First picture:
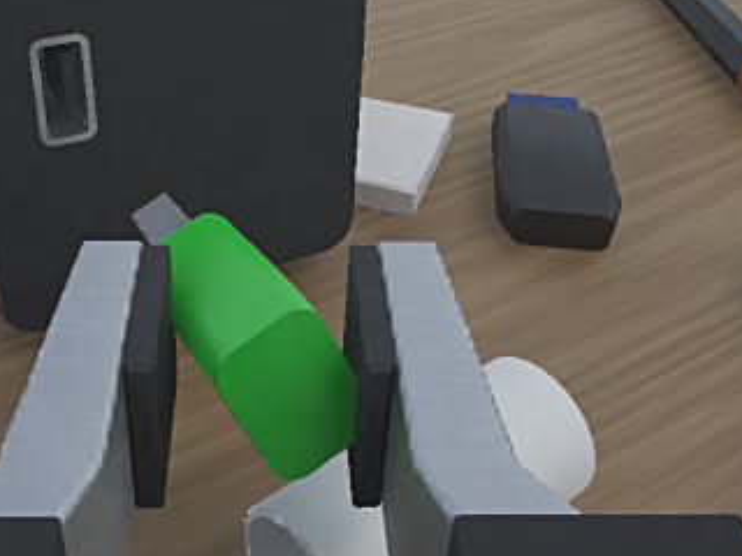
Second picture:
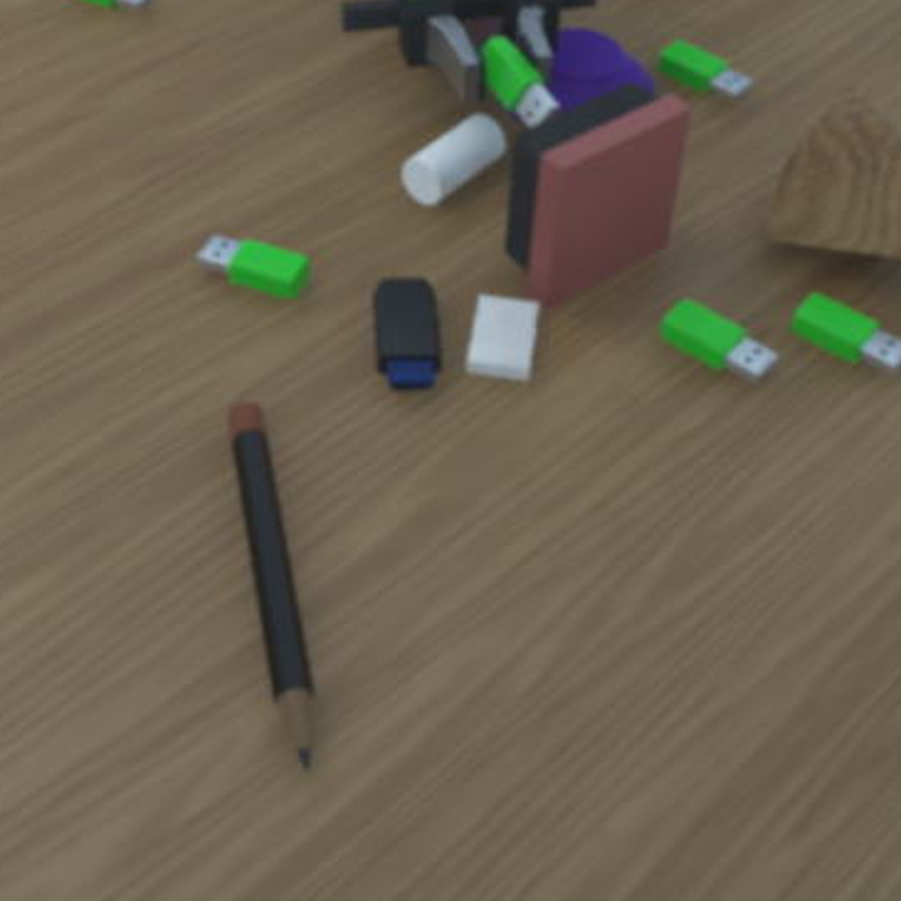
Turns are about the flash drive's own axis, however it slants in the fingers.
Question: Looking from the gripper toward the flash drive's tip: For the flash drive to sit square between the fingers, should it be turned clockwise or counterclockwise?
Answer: clockwise

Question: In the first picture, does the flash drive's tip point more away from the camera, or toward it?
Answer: away

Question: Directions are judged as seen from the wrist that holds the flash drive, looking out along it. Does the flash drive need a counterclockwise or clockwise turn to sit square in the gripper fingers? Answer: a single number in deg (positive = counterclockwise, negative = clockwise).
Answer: -29

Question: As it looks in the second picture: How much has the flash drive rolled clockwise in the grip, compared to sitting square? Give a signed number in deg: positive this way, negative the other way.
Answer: 29

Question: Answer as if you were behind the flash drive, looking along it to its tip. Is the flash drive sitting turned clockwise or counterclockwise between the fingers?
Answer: counterclockwise
